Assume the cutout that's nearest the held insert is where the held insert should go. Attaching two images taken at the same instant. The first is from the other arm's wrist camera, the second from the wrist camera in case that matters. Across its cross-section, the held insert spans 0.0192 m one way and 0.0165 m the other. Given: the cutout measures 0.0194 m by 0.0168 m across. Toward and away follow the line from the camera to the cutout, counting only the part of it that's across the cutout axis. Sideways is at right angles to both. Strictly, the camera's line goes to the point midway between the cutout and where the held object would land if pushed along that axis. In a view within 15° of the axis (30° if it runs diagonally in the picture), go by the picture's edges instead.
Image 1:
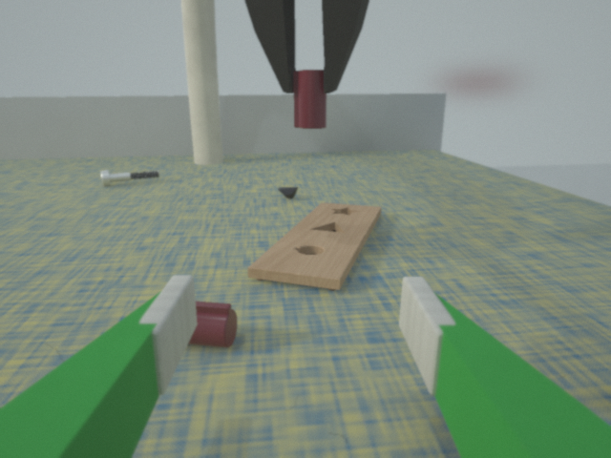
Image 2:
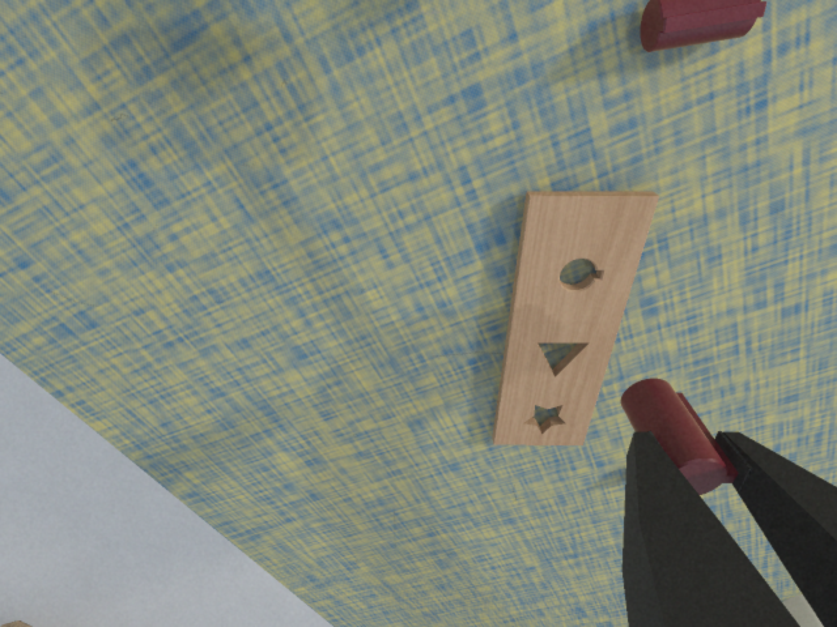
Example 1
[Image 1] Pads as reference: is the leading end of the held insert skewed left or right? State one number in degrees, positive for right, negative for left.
0
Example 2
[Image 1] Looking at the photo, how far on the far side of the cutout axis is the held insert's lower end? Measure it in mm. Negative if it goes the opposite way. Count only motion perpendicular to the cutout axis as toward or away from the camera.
+3.5
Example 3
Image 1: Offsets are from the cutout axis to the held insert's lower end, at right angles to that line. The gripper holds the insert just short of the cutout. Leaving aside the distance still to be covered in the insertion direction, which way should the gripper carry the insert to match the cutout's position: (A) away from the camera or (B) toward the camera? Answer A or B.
B
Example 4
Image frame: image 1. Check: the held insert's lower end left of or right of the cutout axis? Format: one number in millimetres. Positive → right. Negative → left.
+1.2
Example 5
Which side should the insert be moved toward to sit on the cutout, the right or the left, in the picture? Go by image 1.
left
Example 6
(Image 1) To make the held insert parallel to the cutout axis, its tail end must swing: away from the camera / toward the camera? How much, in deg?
0°
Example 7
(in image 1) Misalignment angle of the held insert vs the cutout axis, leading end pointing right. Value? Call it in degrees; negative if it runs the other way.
0
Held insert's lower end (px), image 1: [312, 127]
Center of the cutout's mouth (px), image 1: [310, 249]
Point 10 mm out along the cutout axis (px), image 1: [310, 235]
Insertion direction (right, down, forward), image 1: [0.01, 0.95, 0.31]
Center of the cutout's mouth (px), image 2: [578, 275]
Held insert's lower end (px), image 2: [645, 395]
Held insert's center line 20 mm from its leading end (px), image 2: [674, 444]
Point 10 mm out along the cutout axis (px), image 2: [585, 286]
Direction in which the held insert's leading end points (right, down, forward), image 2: [0.00, -0.55, 0.83]
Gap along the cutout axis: 76.4 mm
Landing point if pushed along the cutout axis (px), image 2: [576, 282]
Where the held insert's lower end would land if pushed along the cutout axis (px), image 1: [312, 247]
